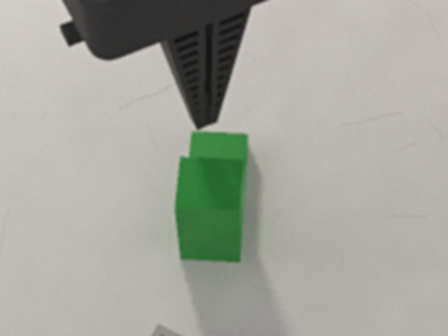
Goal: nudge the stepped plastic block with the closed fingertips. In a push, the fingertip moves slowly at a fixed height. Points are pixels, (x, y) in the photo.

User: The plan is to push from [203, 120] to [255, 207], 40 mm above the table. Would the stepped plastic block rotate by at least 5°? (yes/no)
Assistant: yes

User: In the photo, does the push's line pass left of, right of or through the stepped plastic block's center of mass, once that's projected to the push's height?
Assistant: Right of it

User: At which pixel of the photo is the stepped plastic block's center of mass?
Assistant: [212, 201]

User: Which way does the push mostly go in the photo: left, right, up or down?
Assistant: down
